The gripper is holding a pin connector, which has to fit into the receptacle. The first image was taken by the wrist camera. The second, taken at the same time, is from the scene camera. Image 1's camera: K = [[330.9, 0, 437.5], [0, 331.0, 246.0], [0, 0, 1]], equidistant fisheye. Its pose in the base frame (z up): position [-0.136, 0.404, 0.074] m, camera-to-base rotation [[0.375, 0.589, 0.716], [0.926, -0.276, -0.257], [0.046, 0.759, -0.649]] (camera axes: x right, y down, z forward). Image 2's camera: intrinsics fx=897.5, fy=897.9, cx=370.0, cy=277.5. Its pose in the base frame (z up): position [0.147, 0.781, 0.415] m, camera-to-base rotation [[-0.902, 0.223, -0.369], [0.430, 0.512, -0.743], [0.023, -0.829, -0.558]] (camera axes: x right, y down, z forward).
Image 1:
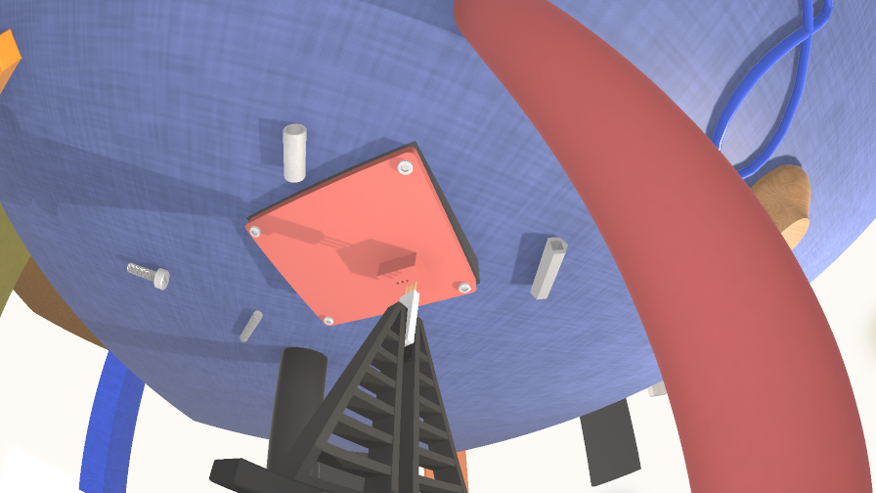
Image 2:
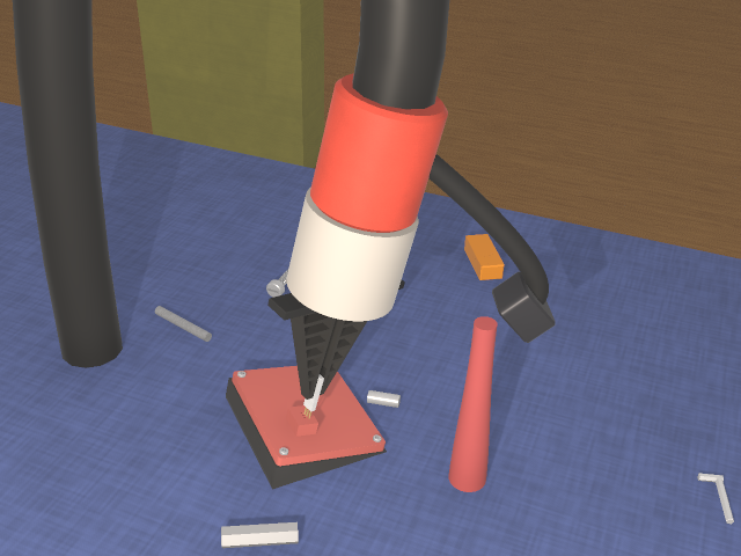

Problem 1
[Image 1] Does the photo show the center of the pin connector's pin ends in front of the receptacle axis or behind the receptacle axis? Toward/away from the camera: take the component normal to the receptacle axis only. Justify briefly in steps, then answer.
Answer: Image 1: leading end at (411, 284), receptacle at (402, 282)
Image 2: leading end at (306, 416), receptacle at (303, 415)
Let g be the gap along the axis, d the offset away from image 1's camera, and s the offset to the right in image 1
s ≈ 4.5 mm
In image 1 it looks 0.3 mm out along the axis: 0.7 g + 0.71 d - 0.01 s = 0.3
In image 2 it looks 2.6 mm across the axis (right is positive): -1.0 d - 0.02 s = 2.6
Solving: g = 3.2 mm, d = -2.7 mm
Answer: in front

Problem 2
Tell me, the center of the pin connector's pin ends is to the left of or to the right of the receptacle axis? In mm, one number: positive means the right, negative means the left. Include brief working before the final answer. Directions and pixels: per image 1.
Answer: Leading end at (411, 284), receptacle at (402, 282)
Gap along the axis ≈ 3.3 mm
Pushed straight in, it lands at (412, 279)
Its miss has a component of 9.5 px to the right
Scale that way ≈ 2.1 px/mm
Offset = 9.5 / 2.1 = 4.5 mm
Answer: +4.5

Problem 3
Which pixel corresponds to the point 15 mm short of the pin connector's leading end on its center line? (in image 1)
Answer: (407, 307)

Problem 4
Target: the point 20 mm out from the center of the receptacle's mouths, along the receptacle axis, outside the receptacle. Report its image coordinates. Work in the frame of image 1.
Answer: (396, 313)

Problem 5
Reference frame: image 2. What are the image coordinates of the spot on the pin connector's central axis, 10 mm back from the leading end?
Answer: (310, 404)

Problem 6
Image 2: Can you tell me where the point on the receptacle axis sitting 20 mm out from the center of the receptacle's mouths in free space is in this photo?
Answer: (308, 392)

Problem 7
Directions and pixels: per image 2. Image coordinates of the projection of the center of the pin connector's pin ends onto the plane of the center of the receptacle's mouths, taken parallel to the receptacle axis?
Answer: (305, 419)
